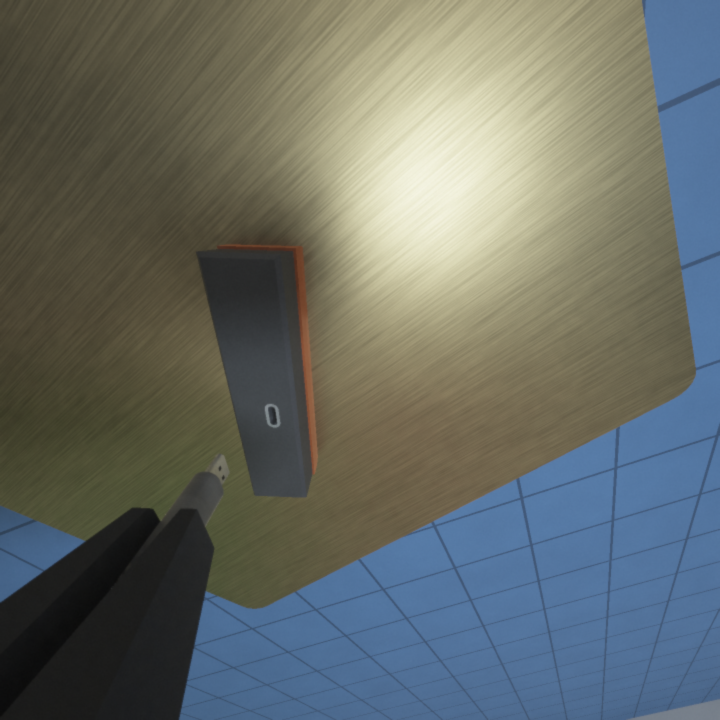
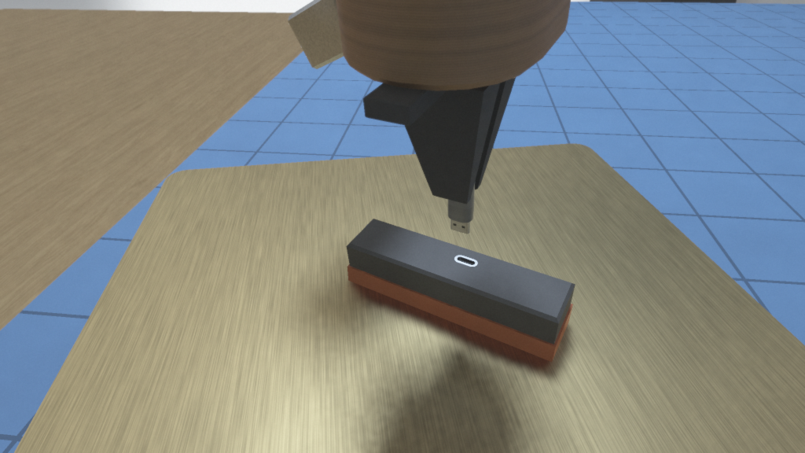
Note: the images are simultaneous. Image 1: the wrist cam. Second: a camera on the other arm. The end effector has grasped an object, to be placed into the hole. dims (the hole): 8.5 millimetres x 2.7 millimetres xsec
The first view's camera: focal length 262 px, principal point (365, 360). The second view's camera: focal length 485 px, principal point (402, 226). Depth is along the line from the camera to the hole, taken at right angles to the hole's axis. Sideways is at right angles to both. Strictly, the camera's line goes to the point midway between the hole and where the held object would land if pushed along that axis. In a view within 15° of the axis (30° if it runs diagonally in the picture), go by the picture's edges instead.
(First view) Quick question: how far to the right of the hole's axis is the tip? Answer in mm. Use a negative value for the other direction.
-5.7
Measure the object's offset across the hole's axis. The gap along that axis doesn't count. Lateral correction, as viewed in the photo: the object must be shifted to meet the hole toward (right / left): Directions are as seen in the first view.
Right
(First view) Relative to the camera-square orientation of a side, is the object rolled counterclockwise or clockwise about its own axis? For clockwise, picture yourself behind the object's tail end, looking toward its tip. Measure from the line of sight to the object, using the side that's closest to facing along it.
counterclockwise
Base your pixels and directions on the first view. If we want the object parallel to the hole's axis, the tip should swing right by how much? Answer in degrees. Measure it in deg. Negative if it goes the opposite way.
0
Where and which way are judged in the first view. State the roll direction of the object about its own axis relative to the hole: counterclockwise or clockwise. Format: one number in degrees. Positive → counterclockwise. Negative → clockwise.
2
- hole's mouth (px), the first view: (272, 415)
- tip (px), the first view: (223, 463)
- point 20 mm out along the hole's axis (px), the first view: (249, 458)
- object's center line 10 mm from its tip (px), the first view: (203, 494)
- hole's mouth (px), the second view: (466, 260)
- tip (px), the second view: (460, 230)
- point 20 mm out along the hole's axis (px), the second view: (467, 226)
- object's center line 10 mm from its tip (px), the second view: (460, 210)
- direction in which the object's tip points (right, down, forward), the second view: [0.06, 0.77, 0.63]
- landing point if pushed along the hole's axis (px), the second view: (459, 270)
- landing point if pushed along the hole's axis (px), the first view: (254, 414)
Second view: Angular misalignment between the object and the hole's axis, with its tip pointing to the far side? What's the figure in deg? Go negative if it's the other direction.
0
